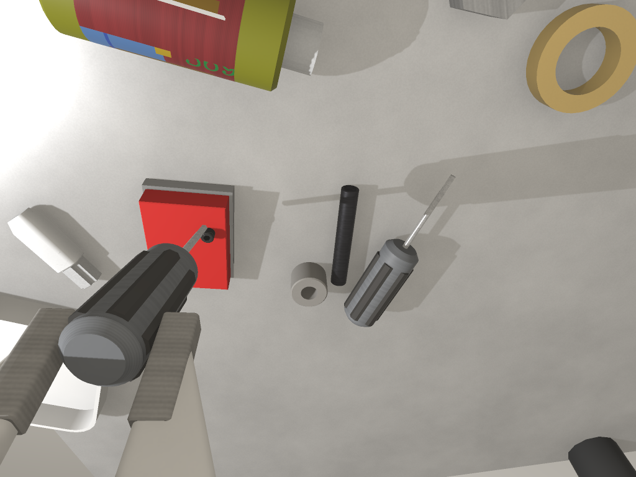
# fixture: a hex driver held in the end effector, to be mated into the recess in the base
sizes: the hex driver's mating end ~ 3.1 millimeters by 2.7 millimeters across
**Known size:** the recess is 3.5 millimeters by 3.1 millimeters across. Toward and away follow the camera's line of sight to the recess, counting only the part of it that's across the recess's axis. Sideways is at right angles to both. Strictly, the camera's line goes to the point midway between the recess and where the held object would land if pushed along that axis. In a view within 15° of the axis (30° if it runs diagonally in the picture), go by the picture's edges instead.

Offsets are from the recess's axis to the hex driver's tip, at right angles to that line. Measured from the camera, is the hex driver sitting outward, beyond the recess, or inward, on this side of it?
Inward

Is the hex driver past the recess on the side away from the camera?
No

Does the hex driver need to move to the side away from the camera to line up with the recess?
Yes

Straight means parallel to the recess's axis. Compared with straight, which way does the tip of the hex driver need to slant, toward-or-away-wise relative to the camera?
Toward the camera

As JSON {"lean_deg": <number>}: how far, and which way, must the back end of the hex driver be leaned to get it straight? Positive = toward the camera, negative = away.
{"lean_deg": -17}

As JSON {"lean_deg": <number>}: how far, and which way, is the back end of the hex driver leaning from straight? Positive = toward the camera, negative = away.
{"lean_deg": 17}

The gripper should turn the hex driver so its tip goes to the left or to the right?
So the tip goes to the left.

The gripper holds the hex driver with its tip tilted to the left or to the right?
The tip is tilted to the right.

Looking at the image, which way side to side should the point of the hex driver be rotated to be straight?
Left

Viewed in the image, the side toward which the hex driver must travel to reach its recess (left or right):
Right
